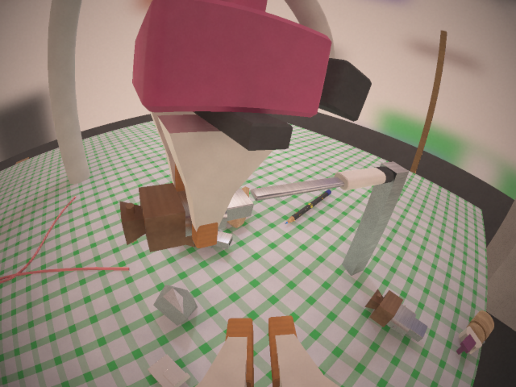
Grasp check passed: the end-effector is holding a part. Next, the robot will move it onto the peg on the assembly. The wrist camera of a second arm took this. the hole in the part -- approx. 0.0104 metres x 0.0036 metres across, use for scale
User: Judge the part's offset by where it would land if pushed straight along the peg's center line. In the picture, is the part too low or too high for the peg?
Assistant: It's too low in the picture.
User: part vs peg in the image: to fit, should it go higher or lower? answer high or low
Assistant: high
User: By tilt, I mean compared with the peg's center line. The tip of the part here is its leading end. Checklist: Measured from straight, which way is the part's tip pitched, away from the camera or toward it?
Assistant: The tip is pitched 11° away from the camera.
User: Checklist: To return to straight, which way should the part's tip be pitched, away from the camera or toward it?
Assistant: The tip should be pitched 11° toward the camera.
